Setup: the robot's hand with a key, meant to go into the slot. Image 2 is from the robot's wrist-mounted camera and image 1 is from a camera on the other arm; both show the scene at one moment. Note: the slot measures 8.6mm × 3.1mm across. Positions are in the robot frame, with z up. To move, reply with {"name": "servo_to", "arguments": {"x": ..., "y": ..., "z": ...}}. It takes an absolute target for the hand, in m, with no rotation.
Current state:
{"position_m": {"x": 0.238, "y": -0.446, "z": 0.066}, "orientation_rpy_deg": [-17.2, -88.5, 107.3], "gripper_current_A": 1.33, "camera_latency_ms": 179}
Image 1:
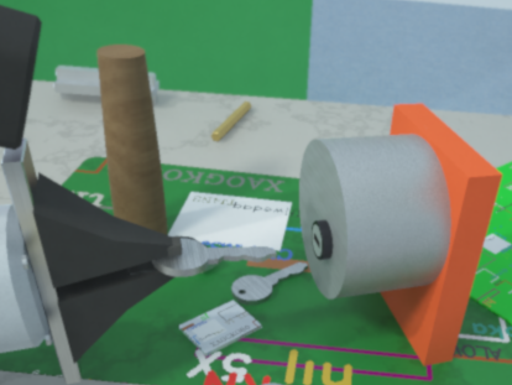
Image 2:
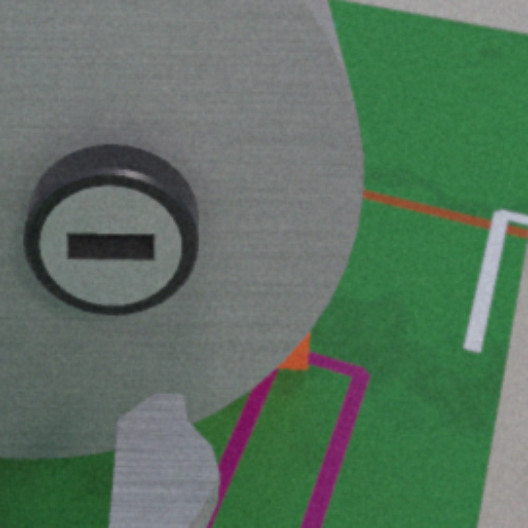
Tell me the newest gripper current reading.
1.33 A

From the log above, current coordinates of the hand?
{"x": 0.238, "y": -0.446, "z": 0.066}
